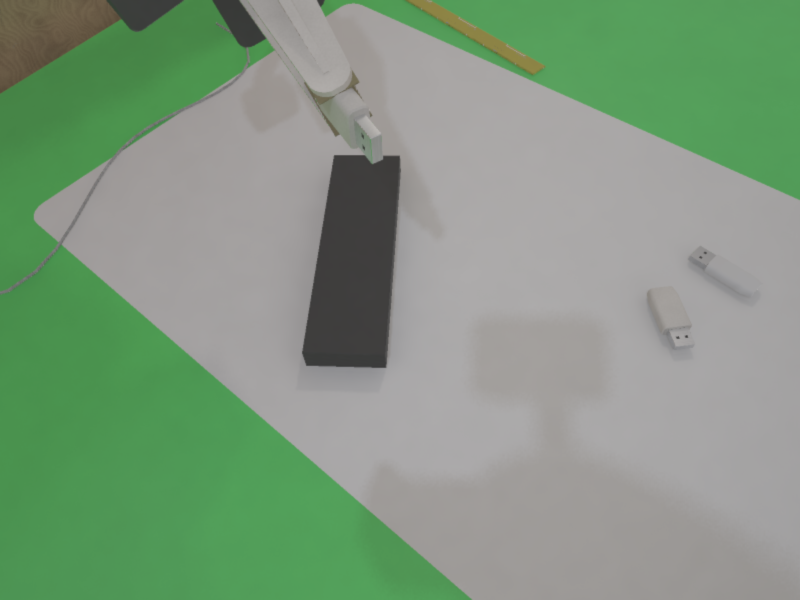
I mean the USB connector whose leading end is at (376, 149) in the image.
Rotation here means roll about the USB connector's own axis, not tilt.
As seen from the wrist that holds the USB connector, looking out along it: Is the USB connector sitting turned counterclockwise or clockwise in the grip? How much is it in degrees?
Counterclockwise, 15 degrees

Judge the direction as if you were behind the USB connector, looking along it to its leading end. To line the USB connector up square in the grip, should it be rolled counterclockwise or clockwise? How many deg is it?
Clockwise, 15 degrees

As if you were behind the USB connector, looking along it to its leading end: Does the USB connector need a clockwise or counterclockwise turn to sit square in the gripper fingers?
Clockwise
